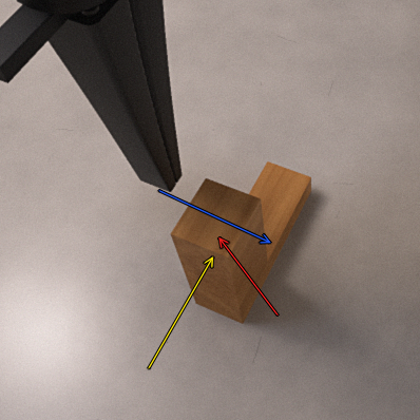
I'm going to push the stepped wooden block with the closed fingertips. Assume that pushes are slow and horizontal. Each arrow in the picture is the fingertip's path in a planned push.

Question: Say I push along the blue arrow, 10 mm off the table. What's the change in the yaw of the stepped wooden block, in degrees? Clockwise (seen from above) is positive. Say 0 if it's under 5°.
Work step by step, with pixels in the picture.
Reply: The push goes from [159, 190] to [269, 242].
In the picture, it goes mostly right.
The center of mass is at [237, 244]. Projected to the push's height, it's at [241, 261].
The push's line passes above the center of mass.
Pushing right, above the center of mass, turns it clockwise.
Answer: 41
